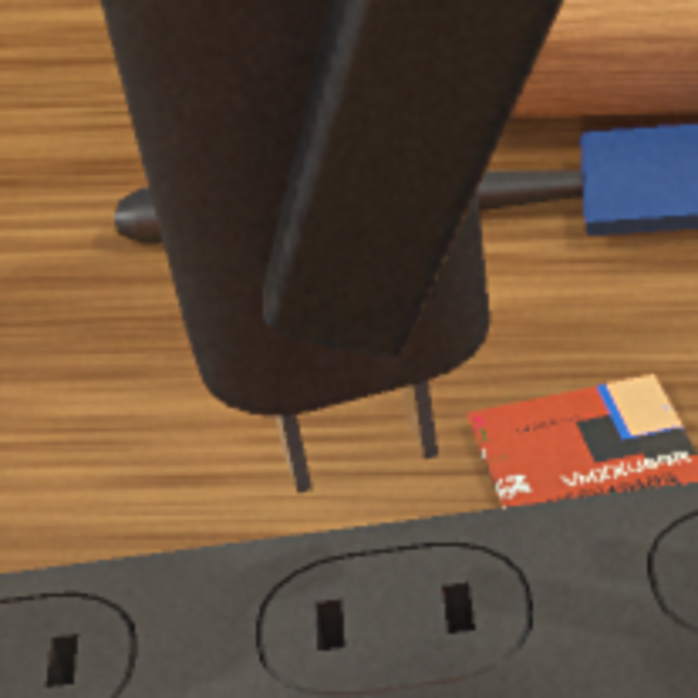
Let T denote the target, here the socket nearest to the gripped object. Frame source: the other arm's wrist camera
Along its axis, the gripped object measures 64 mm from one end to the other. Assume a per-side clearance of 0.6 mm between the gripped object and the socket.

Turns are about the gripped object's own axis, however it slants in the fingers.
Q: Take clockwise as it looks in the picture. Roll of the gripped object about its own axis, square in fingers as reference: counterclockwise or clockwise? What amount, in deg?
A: counterclockwise, 11°
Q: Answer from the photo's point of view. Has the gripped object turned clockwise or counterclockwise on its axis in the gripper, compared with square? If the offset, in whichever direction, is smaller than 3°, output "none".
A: counterclockwise
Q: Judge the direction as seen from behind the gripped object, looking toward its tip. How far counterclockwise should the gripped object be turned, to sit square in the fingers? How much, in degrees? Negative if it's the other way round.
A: -11
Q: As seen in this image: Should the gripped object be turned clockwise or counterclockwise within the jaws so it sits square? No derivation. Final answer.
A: clockwise
